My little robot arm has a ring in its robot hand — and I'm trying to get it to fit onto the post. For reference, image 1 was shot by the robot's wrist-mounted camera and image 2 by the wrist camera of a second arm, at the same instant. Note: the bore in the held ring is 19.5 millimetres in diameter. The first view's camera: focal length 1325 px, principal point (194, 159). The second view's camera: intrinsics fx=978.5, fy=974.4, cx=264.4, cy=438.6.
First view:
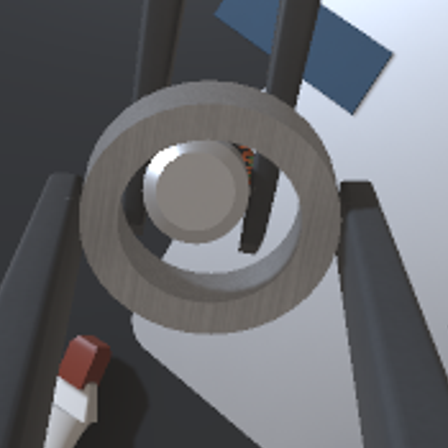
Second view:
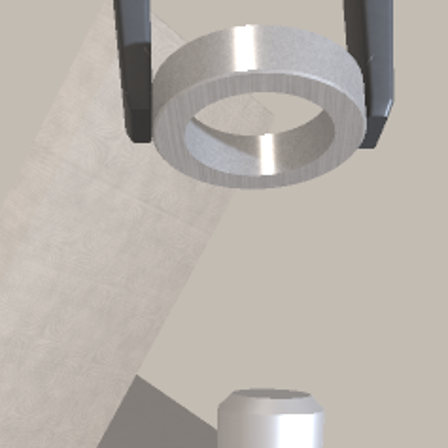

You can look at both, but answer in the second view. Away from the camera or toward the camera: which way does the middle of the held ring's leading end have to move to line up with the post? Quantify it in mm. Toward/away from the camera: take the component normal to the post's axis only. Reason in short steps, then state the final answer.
Leading end at (259, 137), post at (271, 393)
Gap along the axis ≈ 33.6 mm
Pushed straight on, it lands at (251, 394)
Its miss has a component of 1.2 px toward the camera
Scale that way ≈ 0.91 px/mm
Offset = 1.2 / 0.91 = 1.3 mm
=> 1.3 mm away
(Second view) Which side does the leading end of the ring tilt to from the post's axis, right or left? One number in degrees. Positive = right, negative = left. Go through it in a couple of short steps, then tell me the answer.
Leading end at (259, 137)
10 mm back along its center line: (256, 69)
If it were straight, that would be at (262, 55)
The difference has a component of 5.9 px left
At about 7.73 px/mm, that's 5.9 / 7.73 = 0.8 mm
Its rear end leans asin(0.8 / 10) = 5° that way, so its leading end points right
=> +5
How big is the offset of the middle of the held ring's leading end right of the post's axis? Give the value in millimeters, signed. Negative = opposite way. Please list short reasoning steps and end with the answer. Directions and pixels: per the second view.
Leading end at (259, 137), post at (271, 393)
Gap along the axis ≈ 33.6 mm
Pushed straight on, it lands at (251, 394)
Its miss has a component of 19.6 px left
Scale that way ≈ 7.38 px/mm
Offset = 19.6 / 7.38 = 2.7 mm
=> -2.7
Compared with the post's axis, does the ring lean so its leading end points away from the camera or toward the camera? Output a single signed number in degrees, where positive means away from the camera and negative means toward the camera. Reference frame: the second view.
-24
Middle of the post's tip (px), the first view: (195, 191)
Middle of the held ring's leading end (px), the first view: (210, 196)
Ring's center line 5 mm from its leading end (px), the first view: (209, 218)
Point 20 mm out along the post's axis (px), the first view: (189, 198)
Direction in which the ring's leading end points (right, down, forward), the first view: [0.02, -0.44, 0.90]
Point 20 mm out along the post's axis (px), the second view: (276, 244)
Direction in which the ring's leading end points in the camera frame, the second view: [0.05, 0.97, -0.25]
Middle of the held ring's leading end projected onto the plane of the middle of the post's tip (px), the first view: (216, 184)
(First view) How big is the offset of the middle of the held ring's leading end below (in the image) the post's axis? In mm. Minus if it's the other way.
-0.9
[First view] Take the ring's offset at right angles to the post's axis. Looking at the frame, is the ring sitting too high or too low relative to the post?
Too high
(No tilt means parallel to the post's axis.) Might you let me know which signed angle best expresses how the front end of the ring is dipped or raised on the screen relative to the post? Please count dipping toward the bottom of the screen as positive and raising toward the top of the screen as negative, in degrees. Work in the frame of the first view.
-25°
